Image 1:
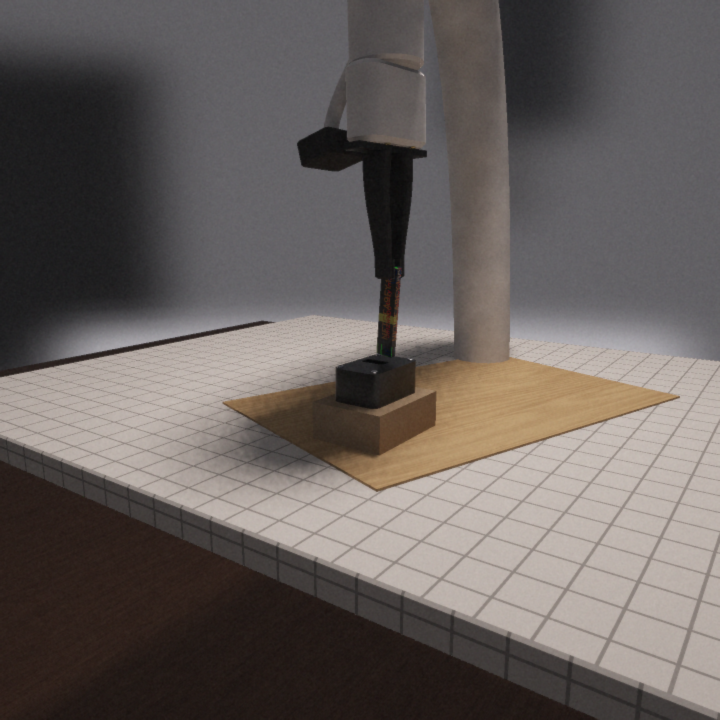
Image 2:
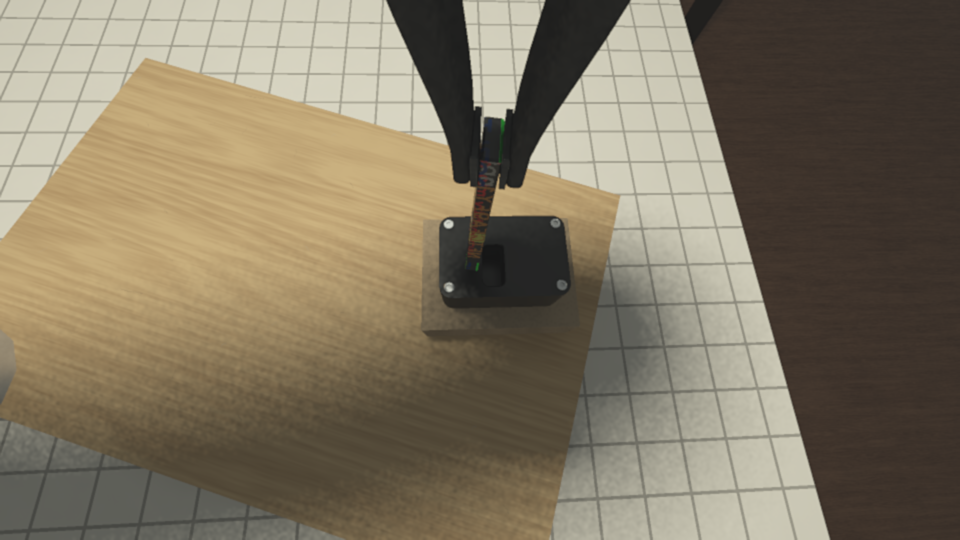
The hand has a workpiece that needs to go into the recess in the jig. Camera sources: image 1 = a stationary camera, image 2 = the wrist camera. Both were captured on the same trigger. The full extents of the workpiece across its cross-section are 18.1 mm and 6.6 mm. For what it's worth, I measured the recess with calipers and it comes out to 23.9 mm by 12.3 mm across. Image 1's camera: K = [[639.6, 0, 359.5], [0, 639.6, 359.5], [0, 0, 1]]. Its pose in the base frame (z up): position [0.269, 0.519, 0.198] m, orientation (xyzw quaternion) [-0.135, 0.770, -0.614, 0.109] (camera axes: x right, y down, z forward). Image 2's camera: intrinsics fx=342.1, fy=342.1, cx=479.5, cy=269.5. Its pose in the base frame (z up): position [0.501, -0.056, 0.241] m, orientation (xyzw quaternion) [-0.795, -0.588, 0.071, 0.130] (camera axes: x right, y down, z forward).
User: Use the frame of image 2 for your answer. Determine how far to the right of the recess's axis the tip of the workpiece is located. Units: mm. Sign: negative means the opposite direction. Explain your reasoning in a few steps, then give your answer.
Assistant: Tip at (472, 254), recess at (493, 264)
Gap along the axis ≈ 4.9 mm
Pushed straight in, it lands at (472, 257)
Its miss has a component of 21.9 px to the left
Scale that way ≈ 1.84 px/mm
Offset = 21.9 / 1.84 = 11.9 mm
Final answer: -11.9

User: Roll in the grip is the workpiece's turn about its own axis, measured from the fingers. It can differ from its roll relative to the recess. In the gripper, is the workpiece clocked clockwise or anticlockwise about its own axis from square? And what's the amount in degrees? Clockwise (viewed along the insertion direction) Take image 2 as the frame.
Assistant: 0°

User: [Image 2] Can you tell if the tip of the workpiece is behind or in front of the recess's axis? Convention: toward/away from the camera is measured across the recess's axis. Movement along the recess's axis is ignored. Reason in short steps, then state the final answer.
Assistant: Image 2: tip at (472, 254), recess at (493, 264)
Image 1: tip at (385, 354), recess at (375, 361)
Let g be the gap along the axis, d the offset away from image 2's camera, and s the offset to the right in image 2
s ≈ -11.9 mm
In image 2 it looks 2.1 mm out along the axis: 0.32 g + 0.94 d + 0.1 s = 2.1
In image 1 it looks 6.4 mm out along the axis: 0.97 g - 0.16 d - 0.16 s = 6.4
Solving: g = 4.9 mm, d = 1.8 mm
Final answer: Behind

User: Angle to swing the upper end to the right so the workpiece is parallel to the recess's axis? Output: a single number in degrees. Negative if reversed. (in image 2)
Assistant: -2

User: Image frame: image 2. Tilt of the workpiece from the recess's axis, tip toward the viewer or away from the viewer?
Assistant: Toward

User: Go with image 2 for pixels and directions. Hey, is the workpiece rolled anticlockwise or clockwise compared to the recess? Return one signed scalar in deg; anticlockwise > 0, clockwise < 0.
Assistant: -6

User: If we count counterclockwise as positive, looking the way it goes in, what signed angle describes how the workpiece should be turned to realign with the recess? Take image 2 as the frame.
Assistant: 6°
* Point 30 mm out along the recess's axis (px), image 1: (375, 329)
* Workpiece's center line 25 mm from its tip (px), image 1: (387, 329)
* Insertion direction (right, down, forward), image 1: [0.00, 0.97, 0.22]
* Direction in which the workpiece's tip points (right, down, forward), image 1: [-0.05, 0.94, 0.33]
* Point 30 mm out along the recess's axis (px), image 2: (498, 244)
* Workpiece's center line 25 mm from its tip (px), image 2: (476, 231)
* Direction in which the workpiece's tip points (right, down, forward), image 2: [-0.09, 0.39, 0.92]
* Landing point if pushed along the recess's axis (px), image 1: (385, 360)
